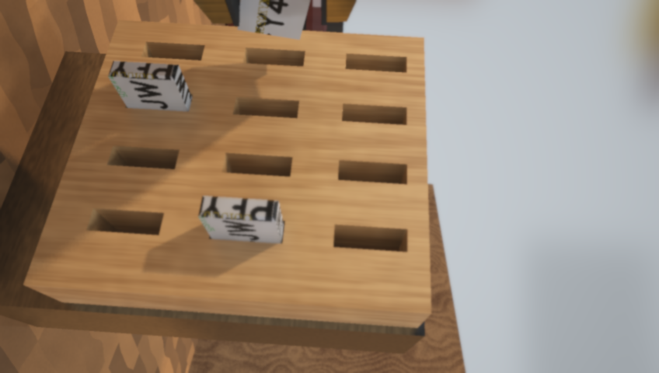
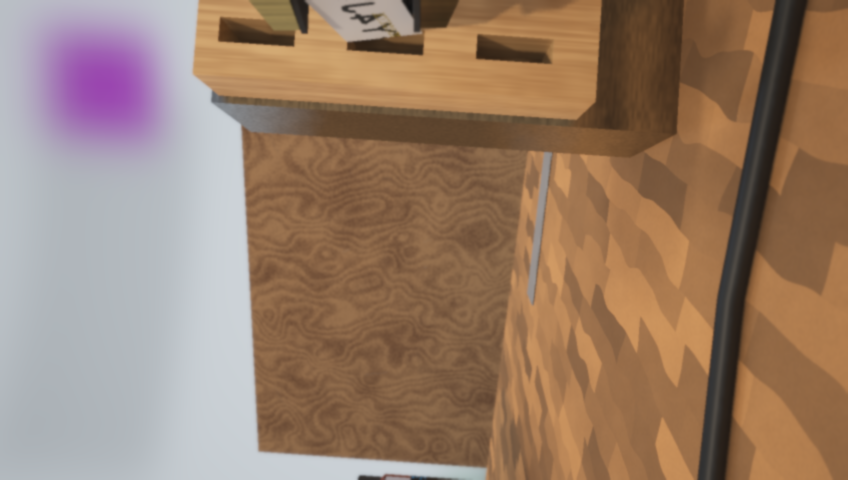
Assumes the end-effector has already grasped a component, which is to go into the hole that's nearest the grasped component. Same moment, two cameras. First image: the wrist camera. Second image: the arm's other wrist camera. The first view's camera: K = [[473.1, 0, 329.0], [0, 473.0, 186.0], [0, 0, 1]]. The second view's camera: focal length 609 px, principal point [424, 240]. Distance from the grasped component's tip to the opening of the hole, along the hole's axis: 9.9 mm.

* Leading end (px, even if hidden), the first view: [269, 29]
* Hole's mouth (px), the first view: [274, 56]
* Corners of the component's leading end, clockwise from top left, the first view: [241, 20], [296, 29], [296, 39], [240, 30]
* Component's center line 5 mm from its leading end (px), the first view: [271, 16]
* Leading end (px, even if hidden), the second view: [385, 27]
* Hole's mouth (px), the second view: [385, 40]
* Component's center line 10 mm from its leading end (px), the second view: [369, 8]
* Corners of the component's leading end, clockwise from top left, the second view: [351, 23], [419, 15], [419, 31], [351, 39]
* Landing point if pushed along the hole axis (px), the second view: [387, 43]
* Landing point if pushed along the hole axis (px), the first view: [272, 54]

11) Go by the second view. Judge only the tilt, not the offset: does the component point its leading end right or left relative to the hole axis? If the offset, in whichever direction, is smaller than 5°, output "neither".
Right

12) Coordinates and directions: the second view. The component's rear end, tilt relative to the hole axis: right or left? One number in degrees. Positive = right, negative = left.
-13

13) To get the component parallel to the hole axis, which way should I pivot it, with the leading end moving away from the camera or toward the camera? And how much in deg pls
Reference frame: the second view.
Away, 3°

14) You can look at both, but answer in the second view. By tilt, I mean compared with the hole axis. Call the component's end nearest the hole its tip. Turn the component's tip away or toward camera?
away

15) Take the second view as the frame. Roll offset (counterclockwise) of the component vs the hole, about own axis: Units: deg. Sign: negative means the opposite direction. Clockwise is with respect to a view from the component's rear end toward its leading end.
5

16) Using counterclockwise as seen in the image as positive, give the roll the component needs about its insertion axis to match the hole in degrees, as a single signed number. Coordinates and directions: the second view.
-5

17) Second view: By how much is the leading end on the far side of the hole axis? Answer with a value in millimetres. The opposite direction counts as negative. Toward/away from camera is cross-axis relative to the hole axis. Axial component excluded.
-1

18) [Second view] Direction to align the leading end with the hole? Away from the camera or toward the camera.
Away

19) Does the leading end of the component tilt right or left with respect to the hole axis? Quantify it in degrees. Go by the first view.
Left, 13°

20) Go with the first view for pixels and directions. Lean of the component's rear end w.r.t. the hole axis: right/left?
Right
